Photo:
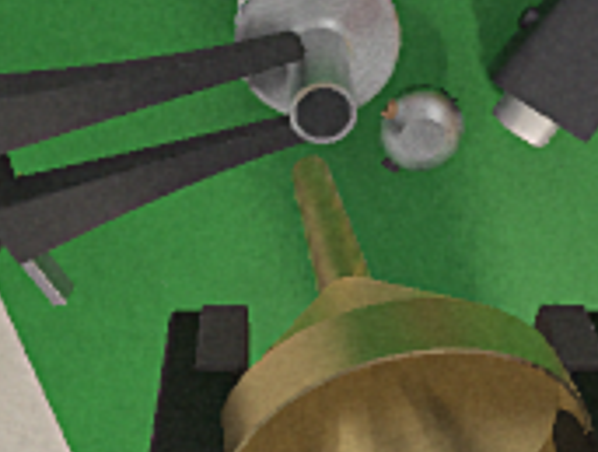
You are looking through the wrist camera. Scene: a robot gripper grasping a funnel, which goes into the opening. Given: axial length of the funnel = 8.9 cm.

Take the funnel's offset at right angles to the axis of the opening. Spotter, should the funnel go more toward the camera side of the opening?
Yes
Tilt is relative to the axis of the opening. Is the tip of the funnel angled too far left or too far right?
Too far left
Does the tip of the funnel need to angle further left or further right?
Further right
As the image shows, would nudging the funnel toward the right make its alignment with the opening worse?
No
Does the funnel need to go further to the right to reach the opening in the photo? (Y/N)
Y
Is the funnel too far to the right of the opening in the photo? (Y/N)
N
